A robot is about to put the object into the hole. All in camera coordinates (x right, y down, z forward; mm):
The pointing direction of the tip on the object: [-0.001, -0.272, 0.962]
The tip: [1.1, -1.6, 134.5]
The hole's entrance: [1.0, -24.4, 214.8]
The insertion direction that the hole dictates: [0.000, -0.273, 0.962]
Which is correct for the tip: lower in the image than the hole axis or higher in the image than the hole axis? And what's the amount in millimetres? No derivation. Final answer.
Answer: 0 mm
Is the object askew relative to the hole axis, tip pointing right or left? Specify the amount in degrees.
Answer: 0.0°
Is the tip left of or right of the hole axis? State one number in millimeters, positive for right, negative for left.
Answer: 0
